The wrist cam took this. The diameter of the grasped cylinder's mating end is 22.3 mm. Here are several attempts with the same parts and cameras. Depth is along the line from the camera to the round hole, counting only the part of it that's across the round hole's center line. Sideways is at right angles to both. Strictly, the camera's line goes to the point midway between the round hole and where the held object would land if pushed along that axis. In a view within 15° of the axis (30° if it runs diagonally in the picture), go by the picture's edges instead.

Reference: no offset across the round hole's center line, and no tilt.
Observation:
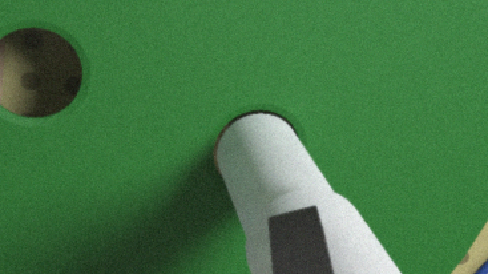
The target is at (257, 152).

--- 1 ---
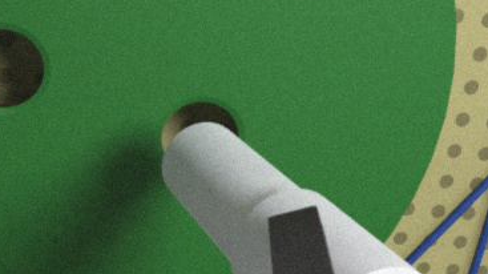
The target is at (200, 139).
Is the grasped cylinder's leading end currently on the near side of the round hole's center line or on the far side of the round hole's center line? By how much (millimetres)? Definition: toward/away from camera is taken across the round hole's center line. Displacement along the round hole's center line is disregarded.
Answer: Near side, 7.2 mm

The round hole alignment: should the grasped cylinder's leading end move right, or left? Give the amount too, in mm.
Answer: Right, 1.7 mm
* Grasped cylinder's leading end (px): (201, 162)

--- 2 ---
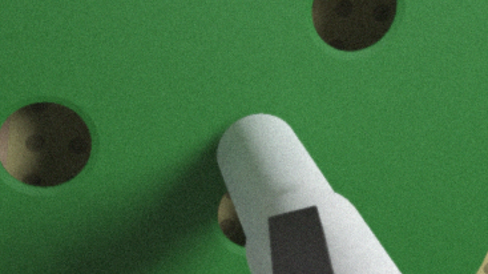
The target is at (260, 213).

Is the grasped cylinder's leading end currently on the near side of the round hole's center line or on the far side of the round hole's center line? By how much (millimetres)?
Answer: Near side, 17.5 mm
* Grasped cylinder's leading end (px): (257, 152)

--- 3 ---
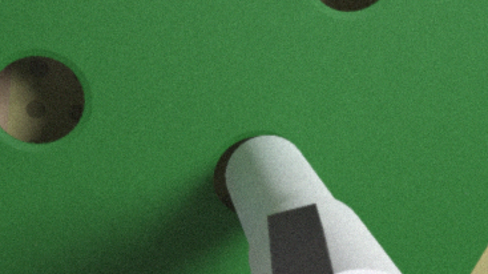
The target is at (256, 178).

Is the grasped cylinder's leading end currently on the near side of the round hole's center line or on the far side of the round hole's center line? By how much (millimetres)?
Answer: Near side, 0.4 mm

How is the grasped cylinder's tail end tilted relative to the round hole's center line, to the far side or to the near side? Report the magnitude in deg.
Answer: Near side, 2.8°

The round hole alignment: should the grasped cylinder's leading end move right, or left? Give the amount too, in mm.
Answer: Left, 2.8 mm
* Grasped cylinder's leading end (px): (265, 174)

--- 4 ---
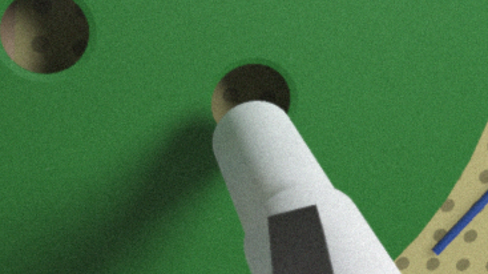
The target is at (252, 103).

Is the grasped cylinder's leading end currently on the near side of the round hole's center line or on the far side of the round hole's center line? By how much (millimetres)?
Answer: Far side, 0.2 mm

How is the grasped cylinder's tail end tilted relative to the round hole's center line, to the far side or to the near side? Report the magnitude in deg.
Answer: Far side, 2.5°

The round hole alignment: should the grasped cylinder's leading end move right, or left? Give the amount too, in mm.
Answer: Right, 4.6 mm
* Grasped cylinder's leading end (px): (253, 139)

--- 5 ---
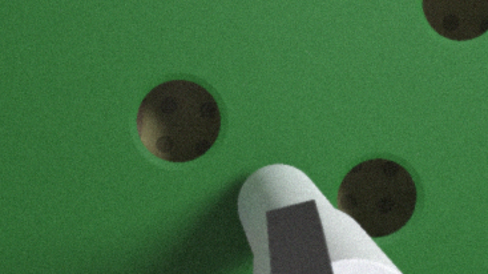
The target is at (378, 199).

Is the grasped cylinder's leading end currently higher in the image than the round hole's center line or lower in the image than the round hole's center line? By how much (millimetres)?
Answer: Higher, 1.8 mm

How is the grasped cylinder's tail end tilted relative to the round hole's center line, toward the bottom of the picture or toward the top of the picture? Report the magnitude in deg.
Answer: 0.0°

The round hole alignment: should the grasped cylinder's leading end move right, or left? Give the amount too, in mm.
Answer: Right, 31.0 mm
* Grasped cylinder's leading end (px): (277, 203)

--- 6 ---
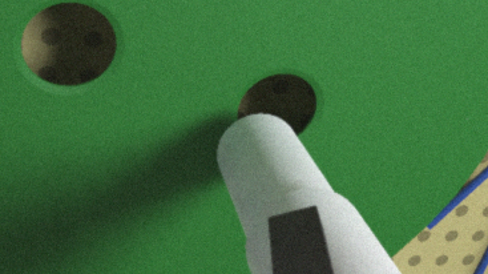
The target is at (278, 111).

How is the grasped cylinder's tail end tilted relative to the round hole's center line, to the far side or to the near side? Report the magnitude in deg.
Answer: Near side, 11.2°

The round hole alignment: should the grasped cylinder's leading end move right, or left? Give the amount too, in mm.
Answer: Right, 10.4 mm
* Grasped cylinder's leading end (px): (257, 152)

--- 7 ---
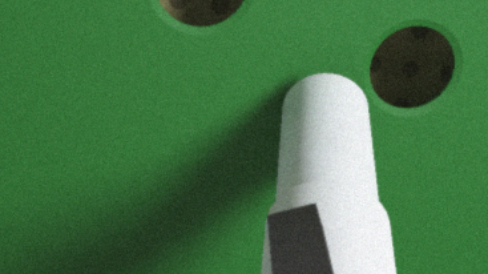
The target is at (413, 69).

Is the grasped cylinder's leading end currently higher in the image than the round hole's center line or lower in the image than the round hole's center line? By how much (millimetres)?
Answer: Lower, 8.5 mm

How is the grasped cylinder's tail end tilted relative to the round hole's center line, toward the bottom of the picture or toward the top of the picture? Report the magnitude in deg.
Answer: Down, 9.4°

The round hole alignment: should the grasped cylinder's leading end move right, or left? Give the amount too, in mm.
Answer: Right, 25.5 mm
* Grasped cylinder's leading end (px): (325, 110)
